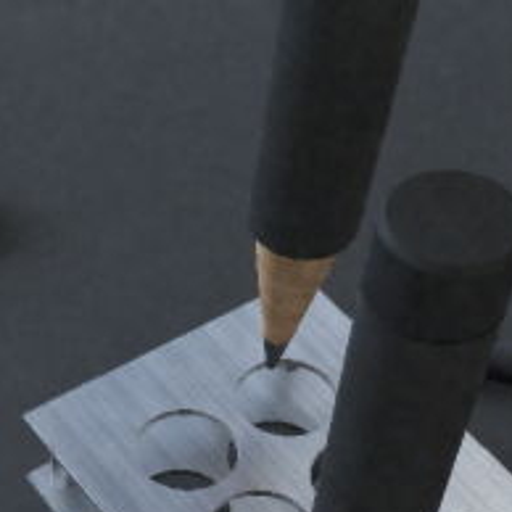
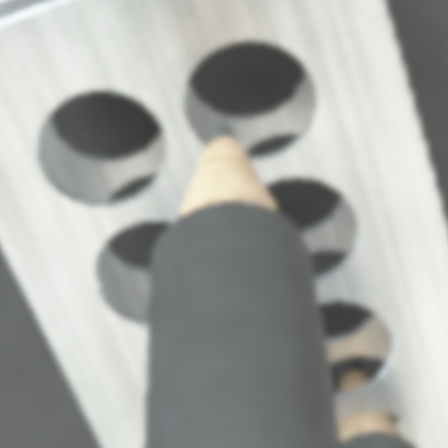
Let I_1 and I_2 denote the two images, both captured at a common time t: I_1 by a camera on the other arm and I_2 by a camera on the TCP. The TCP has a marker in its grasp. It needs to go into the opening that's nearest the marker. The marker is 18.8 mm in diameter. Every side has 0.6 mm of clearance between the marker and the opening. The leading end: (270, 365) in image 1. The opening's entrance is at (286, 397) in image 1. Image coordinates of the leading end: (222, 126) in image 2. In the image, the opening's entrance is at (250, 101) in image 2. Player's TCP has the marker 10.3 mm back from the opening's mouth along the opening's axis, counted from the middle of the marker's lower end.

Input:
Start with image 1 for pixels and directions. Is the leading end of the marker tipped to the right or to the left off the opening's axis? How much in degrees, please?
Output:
left, 2 deg

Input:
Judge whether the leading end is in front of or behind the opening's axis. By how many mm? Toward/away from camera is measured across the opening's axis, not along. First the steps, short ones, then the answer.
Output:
Image 1: leading end at (270, 365), opening at (286, 397)
Image 2: leading end at (222, 126), opening at (250, 101)
Let g be the gap along the axis, d the offset away from image 1's camera, and s the offset to the right in image 1
s ≈ -3.9 mm
In image 1 it looks 5.4 mm out along the axis: 0.67 g + 0.75 d + 0.01 s = 5.4
In image 2 it looks 3.1 mm out along the axis: 0.34 g - 0.79 d + 0.51 s = 3.1
Solving: g = 10.3 mm, d = -2.0 mm
=> in front, 2.0 mm

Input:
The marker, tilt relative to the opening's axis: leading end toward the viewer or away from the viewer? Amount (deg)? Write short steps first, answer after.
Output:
If it were straight, the marker would be seen about 43° from end-on
It's seen about 39° from end-on
Its back end leans 43 - 39 = 4° toward the viewer, so its leading end points away from the viewer
=> away, 4 deg
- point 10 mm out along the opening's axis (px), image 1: (292, 361)
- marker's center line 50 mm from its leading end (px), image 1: (313, 169)
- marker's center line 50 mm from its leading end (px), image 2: (234, 321)
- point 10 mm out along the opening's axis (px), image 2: (253, 124)
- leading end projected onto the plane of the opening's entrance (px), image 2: (221, 102)
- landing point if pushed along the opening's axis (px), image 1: (265, 401)
